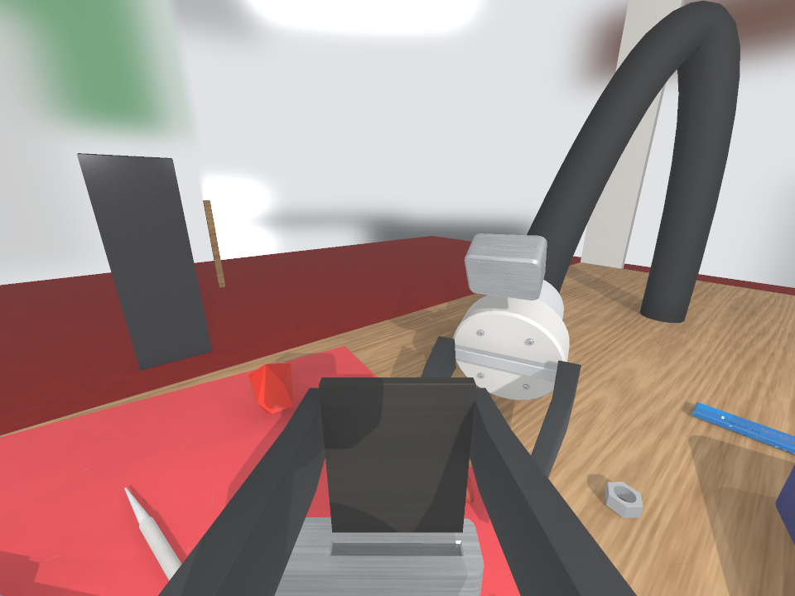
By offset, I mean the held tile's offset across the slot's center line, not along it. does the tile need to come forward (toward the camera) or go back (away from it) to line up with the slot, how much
forward, 2 mm
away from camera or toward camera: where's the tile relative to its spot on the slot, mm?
away from camera, 2 mm
